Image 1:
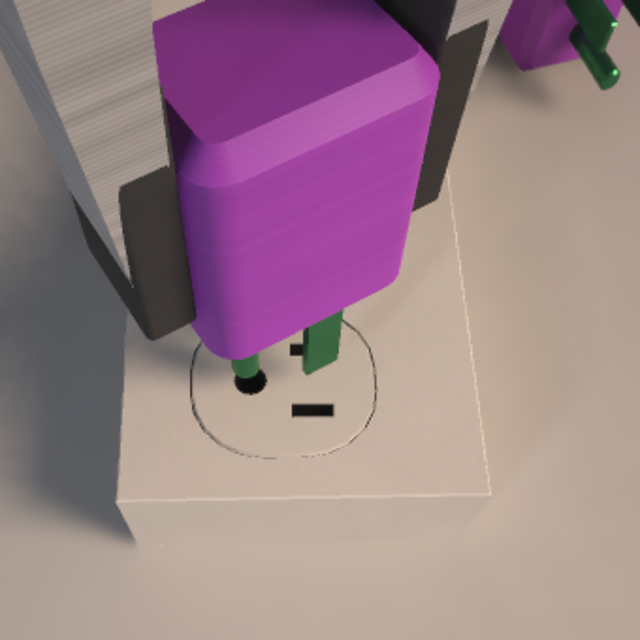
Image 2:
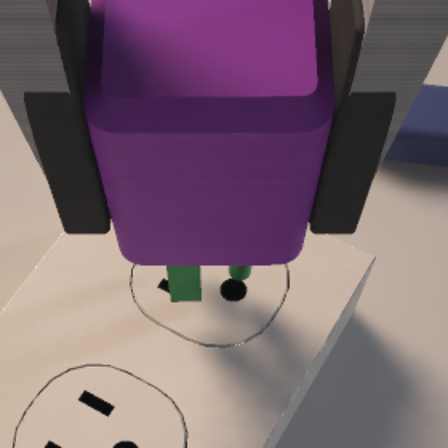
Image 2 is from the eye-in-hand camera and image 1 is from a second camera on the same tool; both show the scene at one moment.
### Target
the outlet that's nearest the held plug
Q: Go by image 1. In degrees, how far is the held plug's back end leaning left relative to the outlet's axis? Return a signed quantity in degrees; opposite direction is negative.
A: +1
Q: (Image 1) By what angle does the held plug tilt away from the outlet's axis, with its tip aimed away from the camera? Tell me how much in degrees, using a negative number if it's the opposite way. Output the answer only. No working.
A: -2
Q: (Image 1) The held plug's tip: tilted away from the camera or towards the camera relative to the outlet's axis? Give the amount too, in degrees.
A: Towards, 2°
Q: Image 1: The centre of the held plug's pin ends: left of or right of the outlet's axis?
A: Left
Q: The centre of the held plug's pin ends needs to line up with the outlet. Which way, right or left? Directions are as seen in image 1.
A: Right
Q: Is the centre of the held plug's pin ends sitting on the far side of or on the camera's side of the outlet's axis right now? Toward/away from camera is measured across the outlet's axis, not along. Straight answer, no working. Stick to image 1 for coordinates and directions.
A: Far side
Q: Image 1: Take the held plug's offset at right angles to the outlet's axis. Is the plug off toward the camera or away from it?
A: away
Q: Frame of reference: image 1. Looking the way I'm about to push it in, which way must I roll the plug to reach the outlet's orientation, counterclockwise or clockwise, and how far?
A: Clockwise, 30°.
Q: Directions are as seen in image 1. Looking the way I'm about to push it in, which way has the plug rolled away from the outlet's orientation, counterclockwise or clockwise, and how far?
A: Counterclockwise, 30°.
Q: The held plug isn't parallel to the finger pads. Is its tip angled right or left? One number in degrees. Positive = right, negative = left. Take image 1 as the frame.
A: 0
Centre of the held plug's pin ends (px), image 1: (275, 353)
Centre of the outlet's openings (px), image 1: (283, 380)
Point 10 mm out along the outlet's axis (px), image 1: (284, 345)
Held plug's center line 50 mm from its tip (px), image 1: (269, 49)
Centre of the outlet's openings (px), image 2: (210, 278)
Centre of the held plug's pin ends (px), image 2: (211, 272)
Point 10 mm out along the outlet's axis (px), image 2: (209, 247)
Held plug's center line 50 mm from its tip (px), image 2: (209, 35)
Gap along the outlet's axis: 5.3 mm
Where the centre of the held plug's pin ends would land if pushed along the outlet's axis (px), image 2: (211, 287)
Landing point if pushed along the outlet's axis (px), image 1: (274, 371)
